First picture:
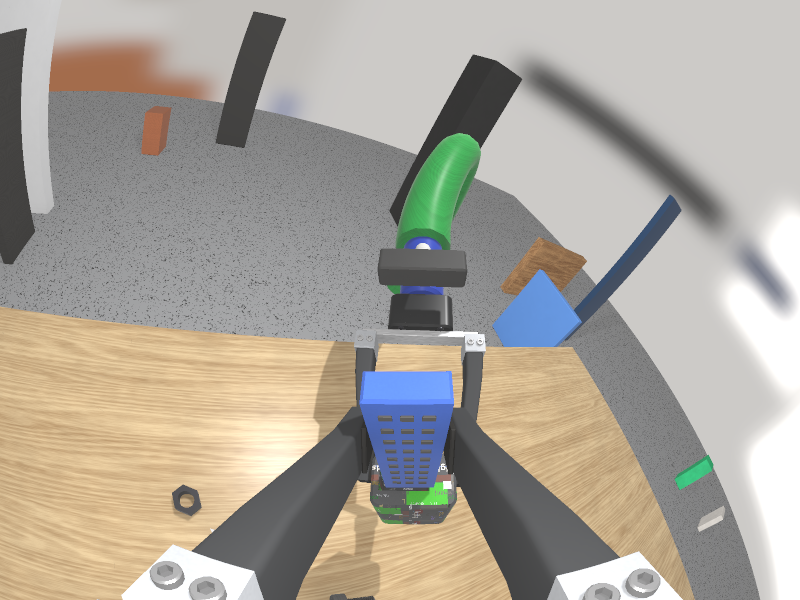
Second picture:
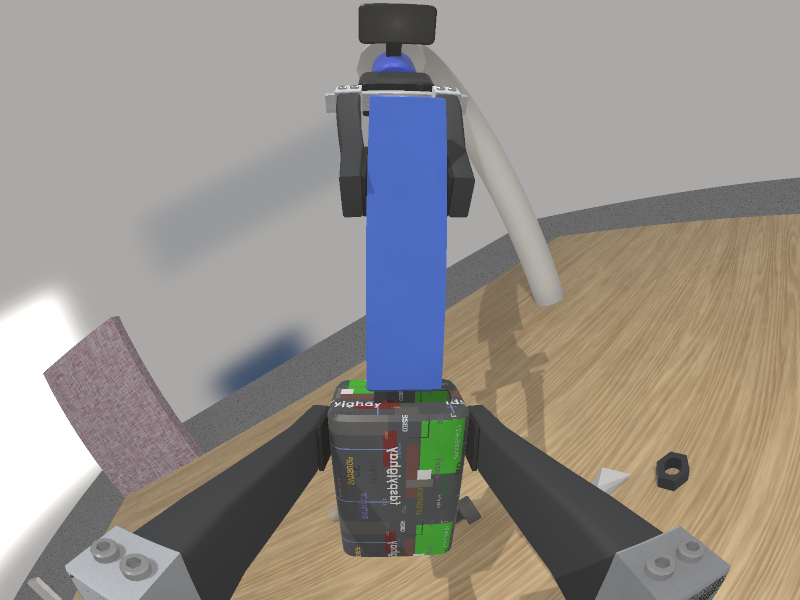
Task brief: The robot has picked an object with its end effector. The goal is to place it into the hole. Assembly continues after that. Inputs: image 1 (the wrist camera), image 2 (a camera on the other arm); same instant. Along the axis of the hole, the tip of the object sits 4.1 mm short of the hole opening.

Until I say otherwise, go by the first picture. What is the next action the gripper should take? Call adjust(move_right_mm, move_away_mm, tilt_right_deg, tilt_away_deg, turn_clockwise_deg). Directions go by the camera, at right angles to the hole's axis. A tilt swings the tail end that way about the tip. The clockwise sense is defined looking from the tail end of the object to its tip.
adjust(-4.1, 0.5, 0, 1, 0)
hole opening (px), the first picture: (403, 480)
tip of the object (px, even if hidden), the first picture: (409, 478)
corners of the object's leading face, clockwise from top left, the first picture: (388, 471), (431, 471), (431, 486), (387, 485)
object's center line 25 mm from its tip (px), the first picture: (409, 468)
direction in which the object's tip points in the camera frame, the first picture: [0.04, 0.71, 0.70]
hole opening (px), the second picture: (412, 395)
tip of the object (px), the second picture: (403, 386)
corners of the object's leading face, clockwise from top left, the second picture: (370, 382), (434, 381), (437, 390), (369, 391)
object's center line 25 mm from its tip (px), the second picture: (404, 331)
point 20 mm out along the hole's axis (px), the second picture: (413, 352)
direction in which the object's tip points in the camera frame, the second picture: [-0.01, 0.99, 0.14]
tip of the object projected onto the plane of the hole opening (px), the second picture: (403, 394)
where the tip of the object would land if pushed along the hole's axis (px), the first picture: (409, 480)
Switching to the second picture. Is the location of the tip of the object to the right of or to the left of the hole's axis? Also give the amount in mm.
4.1 mm left
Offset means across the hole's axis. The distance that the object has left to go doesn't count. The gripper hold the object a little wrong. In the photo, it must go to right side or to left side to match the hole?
Right side
